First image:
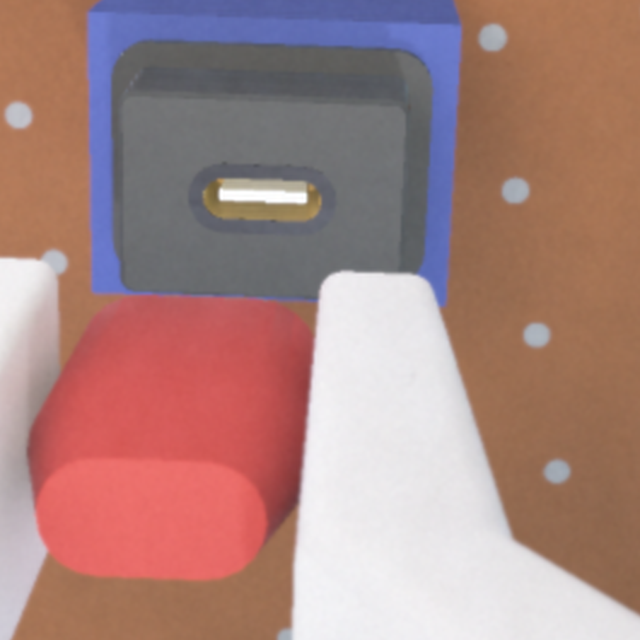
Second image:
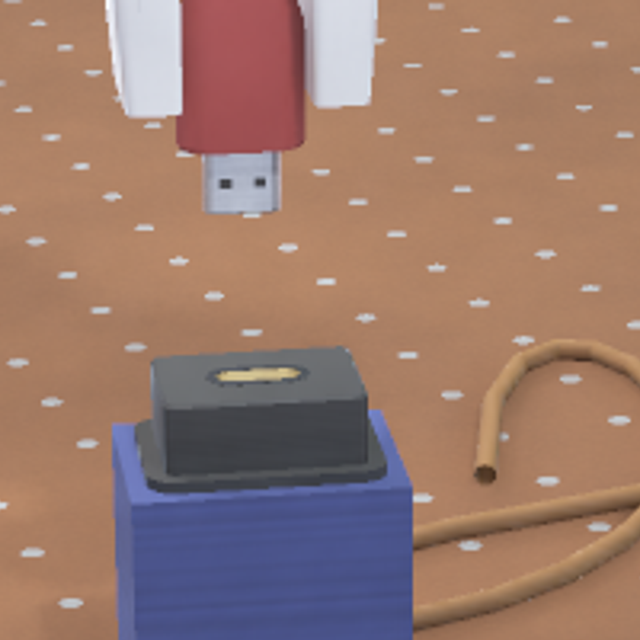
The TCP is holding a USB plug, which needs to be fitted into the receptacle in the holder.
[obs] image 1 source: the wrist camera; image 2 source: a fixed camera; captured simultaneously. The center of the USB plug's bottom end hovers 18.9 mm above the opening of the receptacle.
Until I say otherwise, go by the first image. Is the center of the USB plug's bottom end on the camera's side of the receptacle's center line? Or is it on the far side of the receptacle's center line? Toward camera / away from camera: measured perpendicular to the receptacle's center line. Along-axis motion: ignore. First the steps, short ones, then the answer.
The first image: leading end at (213, 314), receptacle at (262, 199)
The second image: leading end at (242, 211), receptacle at (257, 375)
Let g be the gap along the axis, d the offset away from the first image's camera, and s the offset to the right in the first image
s ≈ -1.3 mm
In the first image it looks 7.7 mm out along the axis: 0.34 g + 0.94 d + 0.02 s = 7.7
In the second image it looks 17.4 mm out along the axis: 0.94 g - 0.34 d - 0.04 s = 17.4
Solving: g = 18.9 mm, d = 1.4 mm
Final answer: Far side
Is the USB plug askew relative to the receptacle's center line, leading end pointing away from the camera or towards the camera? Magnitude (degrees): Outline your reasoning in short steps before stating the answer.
If it were straight, the USB plug would be seen about 25° from end-on
It's seen about 21° from end-on
Its rear end leans 25 - 21 = 4° towards the camera, so its leading end points away from the camera
Final answer: 4° away
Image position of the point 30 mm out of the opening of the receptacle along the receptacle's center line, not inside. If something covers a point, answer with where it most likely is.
(218, 381)
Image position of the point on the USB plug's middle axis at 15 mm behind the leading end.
(182, 414)
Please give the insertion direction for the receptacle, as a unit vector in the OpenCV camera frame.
[0.03, -0.25, 0.97]
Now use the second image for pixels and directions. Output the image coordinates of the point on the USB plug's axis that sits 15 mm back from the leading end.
(239, 71)
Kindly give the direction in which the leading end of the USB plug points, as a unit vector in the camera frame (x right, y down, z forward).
[0.03, 0.93, 0.38]
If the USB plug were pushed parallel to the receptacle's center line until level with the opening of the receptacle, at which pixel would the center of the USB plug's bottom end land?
(244, 379)
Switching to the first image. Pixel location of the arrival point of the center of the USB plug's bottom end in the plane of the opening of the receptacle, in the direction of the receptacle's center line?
(242, 212)
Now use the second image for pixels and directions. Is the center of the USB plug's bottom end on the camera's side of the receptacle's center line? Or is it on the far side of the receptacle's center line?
Camera's side
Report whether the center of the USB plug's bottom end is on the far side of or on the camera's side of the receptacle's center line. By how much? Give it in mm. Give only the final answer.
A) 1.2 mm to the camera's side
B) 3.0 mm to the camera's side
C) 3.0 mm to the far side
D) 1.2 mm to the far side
A
